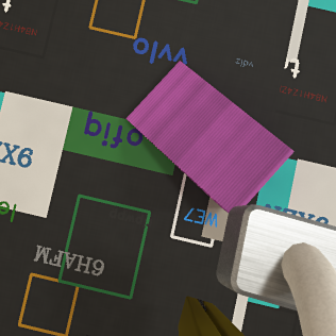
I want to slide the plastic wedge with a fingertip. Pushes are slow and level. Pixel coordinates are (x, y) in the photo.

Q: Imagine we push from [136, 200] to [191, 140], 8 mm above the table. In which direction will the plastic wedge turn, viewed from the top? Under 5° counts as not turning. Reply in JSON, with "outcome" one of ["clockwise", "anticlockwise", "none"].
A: {"outcome": "clockwise"}
